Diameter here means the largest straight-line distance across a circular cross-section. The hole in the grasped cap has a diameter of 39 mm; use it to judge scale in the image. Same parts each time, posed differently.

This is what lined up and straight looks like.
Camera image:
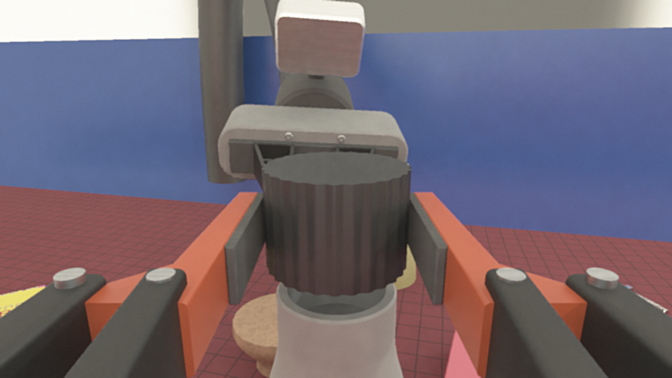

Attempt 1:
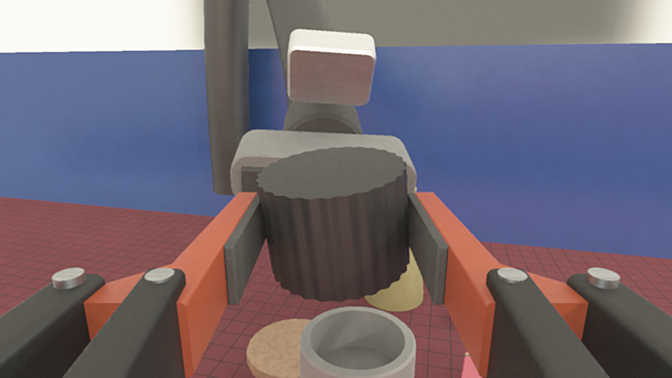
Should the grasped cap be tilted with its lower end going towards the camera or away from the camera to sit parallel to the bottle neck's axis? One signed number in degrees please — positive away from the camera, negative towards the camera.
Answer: -6

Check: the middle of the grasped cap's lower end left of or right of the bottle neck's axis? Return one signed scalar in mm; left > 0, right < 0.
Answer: +5.6

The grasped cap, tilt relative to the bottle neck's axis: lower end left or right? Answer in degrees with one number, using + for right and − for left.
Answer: +5
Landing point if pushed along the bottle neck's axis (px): [340, 333]

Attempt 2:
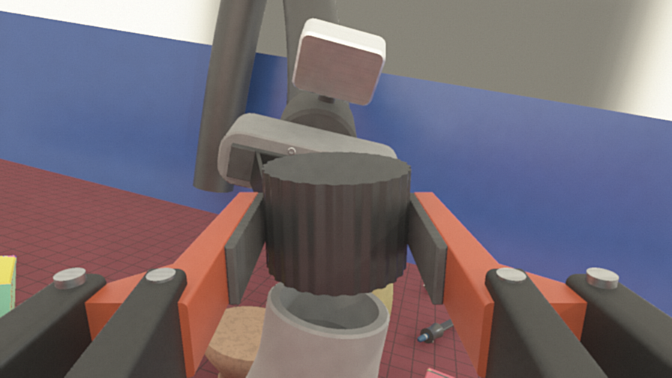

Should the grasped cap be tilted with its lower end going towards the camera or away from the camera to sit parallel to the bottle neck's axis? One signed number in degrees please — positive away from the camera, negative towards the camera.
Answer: -5

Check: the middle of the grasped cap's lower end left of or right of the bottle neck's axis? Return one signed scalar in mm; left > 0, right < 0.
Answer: +0.3

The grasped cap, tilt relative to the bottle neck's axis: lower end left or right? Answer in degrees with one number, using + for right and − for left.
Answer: +10
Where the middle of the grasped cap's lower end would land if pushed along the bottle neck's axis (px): [329, 296]

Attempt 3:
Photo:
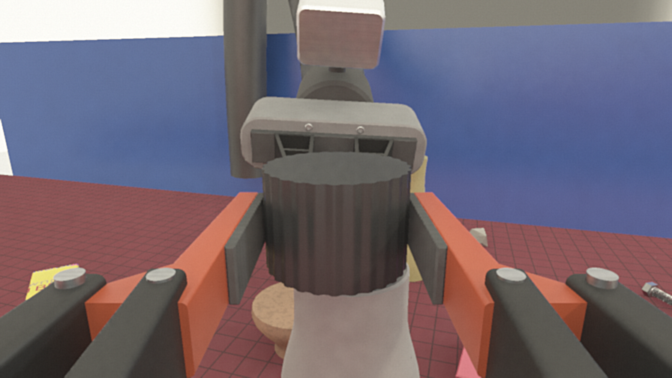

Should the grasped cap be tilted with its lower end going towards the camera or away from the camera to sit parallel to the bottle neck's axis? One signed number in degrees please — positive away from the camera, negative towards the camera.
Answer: 0

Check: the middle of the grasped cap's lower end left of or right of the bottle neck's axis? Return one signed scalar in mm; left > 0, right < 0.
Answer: +4.6

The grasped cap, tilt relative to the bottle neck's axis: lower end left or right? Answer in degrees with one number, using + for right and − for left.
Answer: 0
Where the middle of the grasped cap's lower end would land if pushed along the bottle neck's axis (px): [336, 273]

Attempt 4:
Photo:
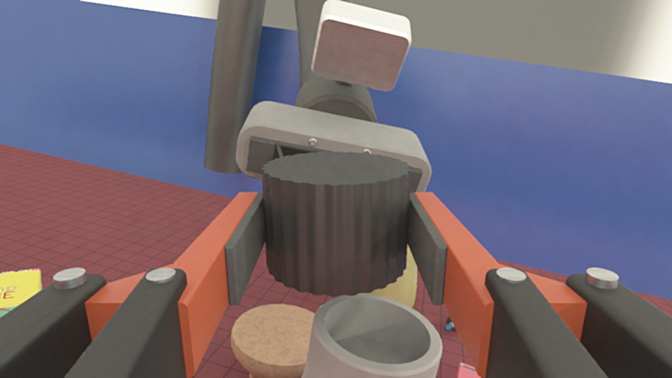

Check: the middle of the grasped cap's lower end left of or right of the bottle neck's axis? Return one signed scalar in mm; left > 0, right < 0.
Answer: +15.8

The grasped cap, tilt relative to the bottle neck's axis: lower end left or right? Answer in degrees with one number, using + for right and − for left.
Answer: +9
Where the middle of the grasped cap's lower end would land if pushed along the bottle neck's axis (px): [330, 298]

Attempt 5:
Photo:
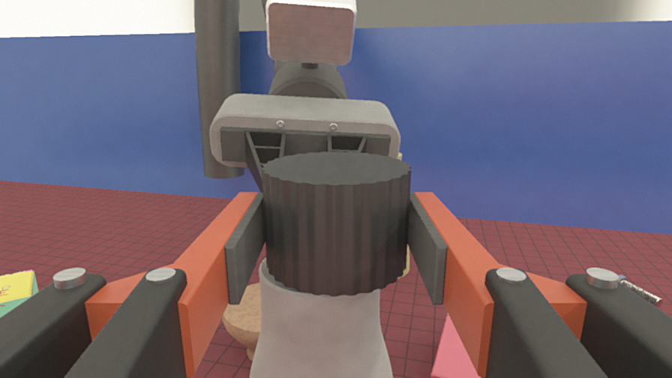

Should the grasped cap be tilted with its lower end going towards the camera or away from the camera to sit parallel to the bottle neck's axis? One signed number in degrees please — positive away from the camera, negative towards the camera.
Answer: 0

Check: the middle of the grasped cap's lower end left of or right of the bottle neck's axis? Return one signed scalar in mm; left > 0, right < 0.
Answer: -5.1

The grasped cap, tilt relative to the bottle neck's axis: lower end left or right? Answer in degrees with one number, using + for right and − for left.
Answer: 0
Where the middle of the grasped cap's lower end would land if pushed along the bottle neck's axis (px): [336, 265]

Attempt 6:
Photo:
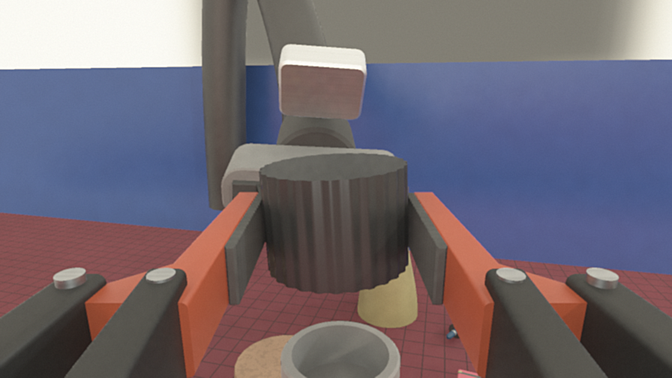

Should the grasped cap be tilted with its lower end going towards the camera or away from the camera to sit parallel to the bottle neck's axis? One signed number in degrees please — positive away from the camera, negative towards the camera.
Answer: 0

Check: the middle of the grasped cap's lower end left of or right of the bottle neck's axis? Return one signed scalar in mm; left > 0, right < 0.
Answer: +0.7

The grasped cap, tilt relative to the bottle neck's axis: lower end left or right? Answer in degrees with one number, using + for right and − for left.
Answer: +3
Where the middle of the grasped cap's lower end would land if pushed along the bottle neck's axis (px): [338, 346]

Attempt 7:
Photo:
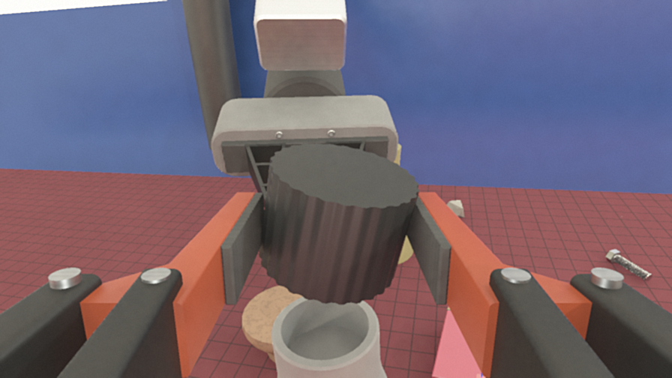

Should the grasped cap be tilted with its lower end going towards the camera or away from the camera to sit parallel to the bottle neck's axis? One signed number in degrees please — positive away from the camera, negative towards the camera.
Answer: -2

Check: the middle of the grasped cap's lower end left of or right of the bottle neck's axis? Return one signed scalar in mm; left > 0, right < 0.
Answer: -3.1

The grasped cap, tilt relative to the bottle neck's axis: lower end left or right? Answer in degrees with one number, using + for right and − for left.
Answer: -14
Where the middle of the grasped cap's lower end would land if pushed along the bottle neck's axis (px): [334, 330]
